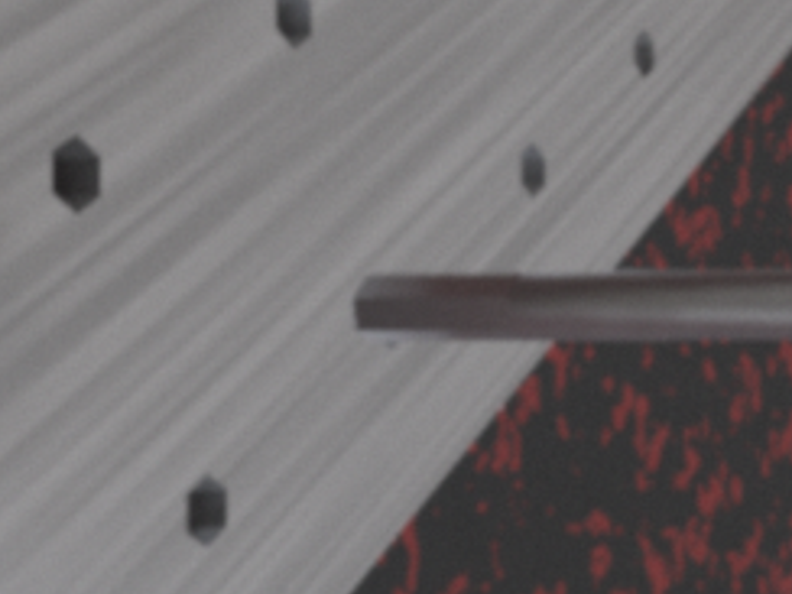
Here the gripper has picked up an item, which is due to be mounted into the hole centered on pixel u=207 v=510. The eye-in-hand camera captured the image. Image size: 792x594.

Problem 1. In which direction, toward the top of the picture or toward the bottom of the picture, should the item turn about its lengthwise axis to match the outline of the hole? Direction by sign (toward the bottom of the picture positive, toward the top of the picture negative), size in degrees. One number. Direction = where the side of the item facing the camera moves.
-12

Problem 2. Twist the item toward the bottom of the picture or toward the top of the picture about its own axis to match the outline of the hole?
Up

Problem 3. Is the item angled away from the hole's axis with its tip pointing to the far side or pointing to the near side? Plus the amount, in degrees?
0°

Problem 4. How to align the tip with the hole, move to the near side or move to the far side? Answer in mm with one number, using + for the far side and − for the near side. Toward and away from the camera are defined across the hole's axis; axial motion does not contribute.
+6.6

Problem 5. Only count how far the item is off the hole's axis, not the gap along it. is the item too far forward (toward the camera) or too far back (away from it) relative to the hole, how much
too far forward, 6.6 mm

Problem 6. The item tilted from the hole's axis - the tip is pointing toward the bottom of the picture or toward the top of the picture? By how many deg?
0°

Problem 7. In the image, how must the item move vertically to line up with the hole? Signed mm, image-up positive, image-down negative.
-12.5 mm

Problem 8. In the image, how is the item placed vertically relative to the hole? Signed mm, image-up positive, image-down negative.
+12.5 mm

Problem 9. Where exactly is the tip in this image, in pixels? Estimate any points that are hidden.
(366,308)

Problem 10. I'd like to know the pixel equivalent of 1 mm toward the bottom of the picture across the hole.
15.7

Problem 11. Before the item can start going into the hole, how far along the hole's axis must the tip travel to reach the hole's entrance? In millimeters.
14.3 mm

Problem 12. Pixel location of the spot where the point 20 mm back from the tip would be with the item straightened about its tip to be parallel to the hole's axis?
(686,303)

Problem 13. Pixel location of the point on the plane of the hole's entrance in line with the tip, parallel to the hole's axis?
(142,312)

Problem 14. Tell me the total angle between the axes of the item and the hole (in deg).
0°
